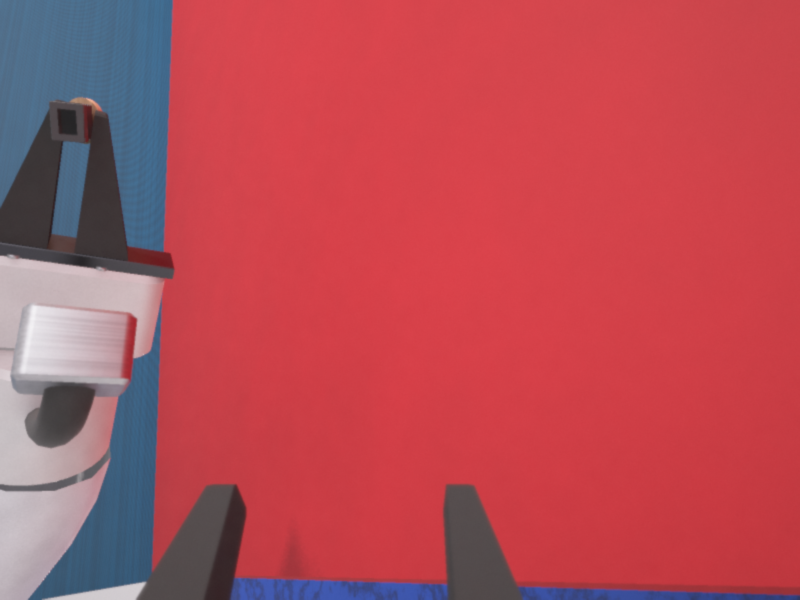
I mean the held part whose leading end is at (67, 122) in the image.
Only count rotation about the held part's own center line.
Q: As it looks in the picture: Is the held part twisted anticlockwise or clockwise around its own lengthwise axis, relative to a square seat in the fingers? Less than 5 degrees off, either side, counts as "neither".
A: Anticlockwise
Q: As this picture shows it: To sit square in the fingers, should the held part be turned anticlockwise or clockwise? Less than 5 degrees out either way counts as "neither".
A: Clockwise
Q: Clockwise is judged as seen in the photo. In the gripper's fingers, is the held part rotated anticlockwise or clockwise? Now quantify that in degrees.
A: 10 degrees anticlockwise
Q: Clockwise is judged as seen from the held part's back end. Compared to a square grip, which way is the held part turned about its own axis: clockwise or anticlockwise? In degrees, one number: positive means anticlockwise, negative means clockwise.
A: -10
